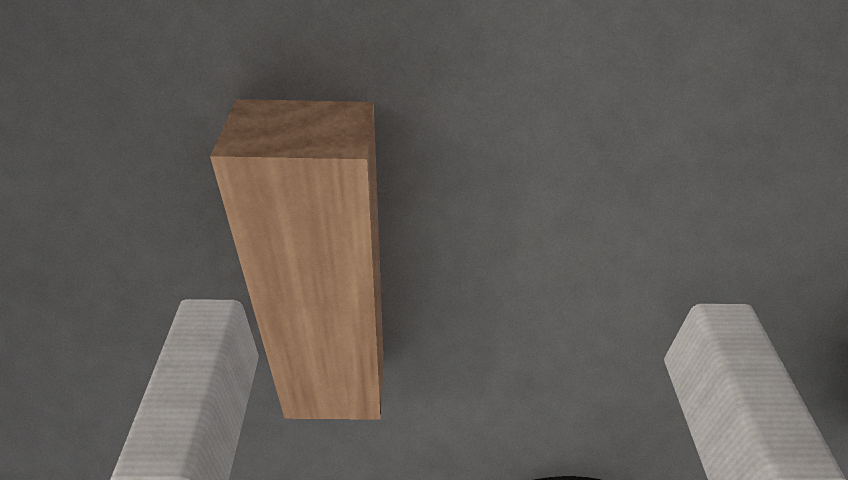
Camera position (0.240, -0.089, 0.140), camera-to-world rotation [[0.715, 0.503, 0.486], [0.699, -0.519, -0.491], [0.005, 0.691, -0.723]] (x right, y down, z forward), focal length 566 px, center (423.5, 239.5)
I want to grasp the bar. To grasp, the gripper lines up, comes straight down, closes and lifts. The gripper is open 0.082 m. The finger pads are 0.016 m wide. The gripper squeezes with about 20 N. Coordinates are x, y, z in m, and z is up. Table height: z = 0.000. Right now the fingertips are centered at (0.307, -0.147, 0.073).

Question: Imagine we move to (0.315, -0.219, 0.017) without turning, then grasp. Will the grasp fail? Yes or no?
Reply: No

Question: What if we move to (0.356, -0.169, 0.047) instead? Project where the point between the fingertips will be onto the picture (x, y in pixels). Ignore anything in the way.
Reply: (519, 363)

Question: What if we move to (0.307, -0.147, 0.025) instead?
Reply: (454, 177)

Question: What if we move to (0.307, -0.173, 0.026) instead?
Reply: (385, 235)

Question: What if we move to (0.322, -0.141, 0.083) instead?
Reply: (544, 393)

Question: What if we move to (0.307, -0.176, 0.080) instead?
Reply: (364, 418)

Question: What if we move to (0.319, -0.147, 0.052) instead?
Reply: (493, 277)
